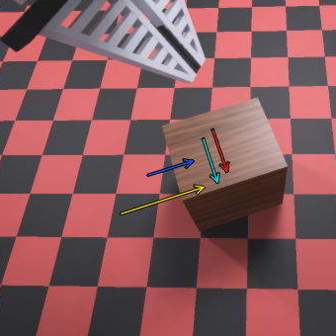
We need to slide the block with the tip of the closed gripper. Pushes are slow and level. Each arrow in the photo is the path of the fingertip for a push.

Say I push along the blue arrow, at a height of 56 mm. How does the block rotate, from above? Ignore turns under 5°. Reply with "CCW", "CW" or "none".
none
